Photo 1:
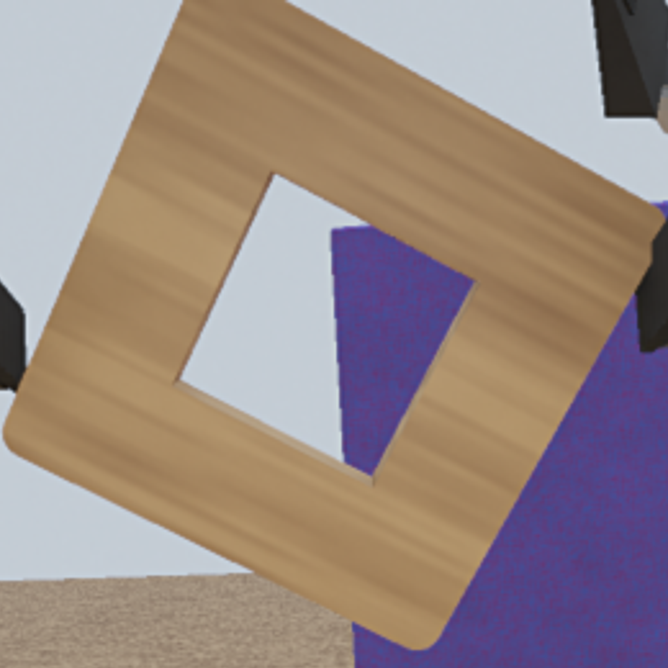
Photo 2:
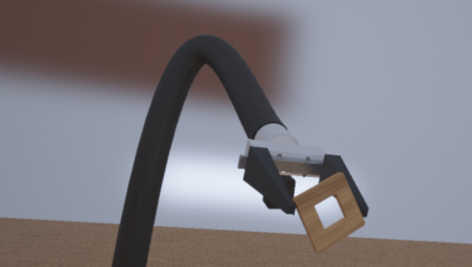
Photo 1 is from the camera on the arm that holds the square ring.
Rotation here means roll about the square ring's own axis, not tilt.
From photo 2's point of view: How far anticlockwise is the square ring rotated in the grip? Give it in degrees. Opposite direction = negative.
30
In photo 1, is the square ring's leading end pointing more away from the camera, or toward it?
Away
